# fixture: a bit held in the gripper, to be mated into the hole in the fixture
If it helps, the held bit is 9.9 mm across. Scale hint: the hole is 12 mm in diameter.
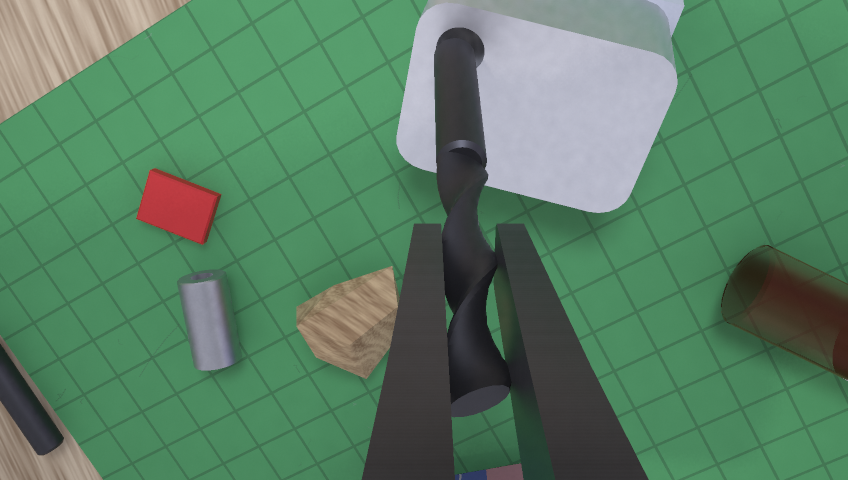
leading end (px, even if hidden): [454, 55]
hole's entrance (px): [460, 50]
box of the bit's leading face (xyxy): [437, 40, 470, 70]
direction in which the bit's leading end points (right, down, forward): [0.00, -0.63, 0.78]
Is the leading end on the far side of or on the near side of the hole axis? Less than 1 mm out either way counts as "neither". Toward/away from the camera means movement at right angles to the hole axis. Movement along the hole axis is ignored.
neither
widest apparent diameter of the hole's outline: 49 px
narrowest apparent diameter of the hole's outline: 45 px
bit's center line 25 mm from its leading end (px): [457, 107]
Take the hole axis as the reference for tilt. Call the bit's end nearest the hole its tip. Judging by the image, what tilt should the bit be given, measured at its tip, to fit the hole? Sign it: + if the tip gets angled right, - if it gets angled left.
10°
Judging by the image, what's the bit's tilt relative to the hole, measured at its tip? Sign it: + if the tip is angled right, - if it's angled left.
-10°
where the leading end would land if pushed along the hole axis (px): [456, 50]
